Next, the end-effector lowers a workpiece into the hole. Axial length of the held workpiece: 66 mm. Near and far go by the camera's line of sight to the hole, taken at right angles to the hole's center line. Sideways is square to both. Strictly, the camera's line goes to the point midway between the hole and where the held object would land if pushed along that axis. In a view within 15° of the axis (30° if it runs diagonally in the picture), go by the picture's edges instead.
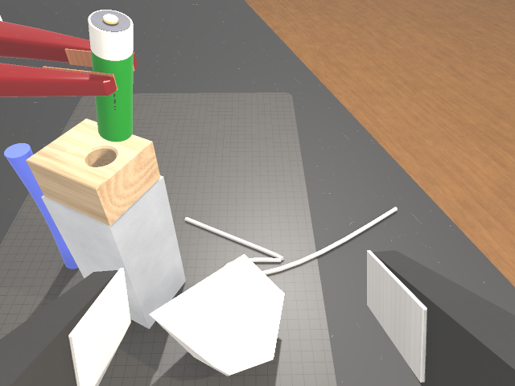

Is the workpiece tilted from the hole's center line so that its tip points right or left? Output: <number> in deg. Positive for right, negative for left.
-9

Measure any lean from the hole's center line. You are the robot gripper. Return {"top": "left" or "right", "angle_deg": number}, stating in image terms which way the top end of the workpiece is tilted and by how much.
{"top": "right", "angle_deg": 9}

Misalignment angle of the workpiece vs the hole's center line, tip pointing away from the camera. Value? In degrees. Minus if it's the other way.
12

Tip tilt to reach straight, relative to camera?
12° toward the camera.

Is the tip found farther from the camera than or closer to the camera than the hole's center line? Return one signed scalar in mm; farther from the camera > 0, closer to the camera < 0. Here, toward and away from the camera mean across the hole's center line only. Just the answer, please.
-17

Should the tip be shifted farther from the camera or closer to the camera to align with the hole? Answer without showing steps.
farther
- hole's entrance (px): (100, 155)
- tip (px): (115, 130)
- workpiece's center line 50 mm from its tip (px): (112, 51)
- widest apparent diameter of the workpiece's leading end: 35 px
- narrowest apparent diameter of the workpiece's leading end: 23 px
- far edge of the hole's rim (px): (97, 147)
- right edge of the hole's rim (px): (115, 152)
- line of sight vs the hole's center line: 54°
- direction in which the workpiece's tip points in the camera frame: [-0.24, 0.60, 0.77]
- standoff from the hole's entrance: 26 mm
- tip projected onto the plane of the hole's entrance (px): (126, 166)
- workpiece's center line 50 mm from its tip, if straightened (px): (89, 41)
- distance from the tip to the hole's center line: 21 mm
